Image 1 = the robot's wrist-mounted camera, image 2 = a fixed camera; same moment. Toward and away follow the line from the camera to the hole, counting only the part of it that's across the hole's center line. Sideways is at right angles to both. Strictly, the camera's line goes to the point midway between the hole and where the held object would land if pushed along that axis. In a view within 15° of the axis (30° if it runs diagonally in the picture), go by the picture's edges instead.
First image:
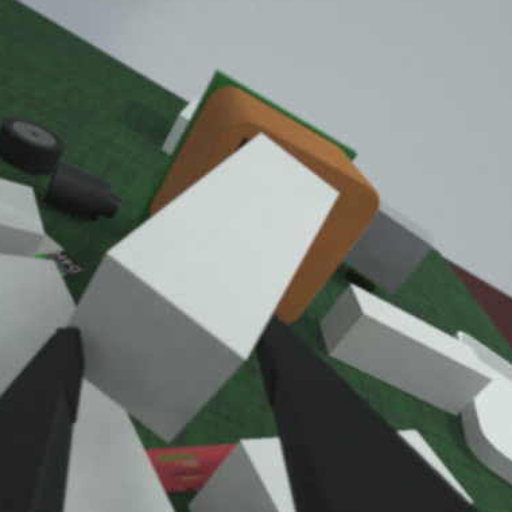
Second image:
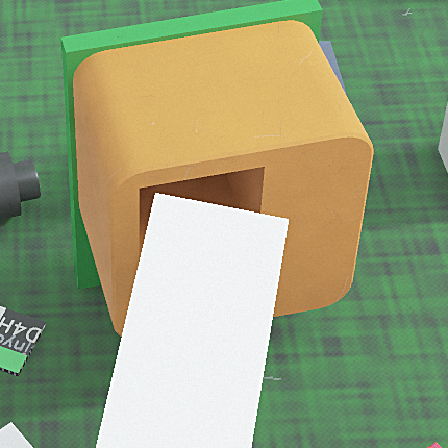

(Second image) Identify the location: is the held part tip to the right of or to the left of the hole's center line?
Right
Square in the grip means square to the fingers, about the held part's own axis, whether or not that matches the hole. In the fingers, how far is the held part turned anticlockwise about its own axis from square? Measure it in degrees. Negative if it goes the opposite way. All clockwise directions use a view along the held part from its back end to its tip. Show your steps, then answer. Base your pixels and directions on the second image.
Across its tip, its midline runs from (152, 226) to (281, 252)
Square in the fingers, that would run from (161, 245) to (274, 233)
So it's rolled about 32° clockwise
So: -32
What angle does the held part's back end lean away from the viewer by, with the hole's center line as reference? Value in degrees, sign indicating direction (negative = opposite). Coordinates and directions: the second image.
4
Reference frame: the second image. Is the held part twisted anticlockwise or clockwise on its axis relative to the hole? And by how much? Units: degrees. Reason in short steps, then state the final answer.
Across its tip, its midline runs from (152, 226) to (281, 252)
Matched to the hole, that would run from (152, 227) to (281, 251)
So it's rolled about 2° clockwise
So: Clockwise, 2°
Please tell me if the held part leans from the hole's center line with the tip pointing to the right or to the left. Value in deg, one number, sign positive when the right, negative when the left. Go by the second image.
27
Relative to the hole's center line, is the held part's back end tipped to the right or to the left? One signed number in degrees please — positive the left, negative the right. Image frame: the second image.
27
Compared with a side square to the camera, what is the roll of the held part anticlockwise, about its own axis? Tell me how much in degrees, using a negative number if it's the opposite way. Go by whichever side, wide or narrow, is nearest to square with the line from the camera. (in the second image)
1
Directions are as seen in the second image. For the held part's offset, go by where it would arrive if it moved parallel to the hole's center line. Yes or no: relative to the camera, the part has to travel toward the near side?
No
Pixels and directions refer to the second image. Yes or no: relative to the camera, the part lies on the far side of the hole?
No
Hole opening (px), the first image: (258, 195)
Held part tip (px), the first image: (273, 199)
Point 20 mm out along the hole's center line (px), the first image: (267, 217)
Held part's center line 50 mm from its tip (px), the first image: (229, 251)
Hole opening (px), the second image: (200, 220)
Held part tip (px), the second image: (216, 239)
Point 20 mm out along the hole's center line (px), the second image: (219, 271)
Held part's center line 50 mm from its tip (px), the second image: (184, 398)
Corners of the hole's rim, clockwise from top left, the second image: (138, 188), (264, 166), (257, 250), (139, 271)
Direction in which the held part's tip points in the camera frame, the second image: [0.27, -0.78, 0.57]
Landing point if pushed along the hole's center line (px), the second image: (204, 208)
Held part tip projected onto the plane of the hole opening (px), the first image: (267, 187)
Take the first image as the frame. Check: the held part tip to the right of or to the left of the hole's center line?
Right
